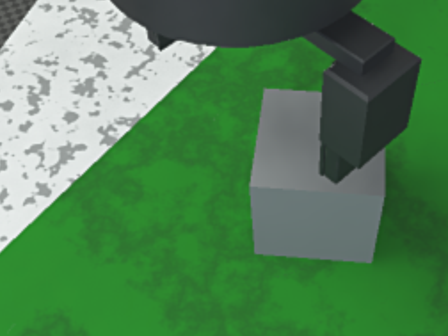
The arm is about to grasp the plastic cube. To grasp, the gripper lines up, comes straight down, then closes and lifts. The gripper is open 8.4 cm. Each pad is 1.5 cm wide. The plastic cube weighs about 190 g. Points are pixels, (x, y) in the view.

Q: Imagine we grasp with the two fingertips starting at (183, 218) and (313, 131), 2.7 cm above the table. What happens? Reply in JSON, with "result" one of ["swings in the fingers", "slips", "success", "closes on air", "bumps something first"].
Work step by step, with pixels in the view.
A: Way in: a finger hits the plastic cube at (319, 92).
Answer: {"result": "bumps something first"}
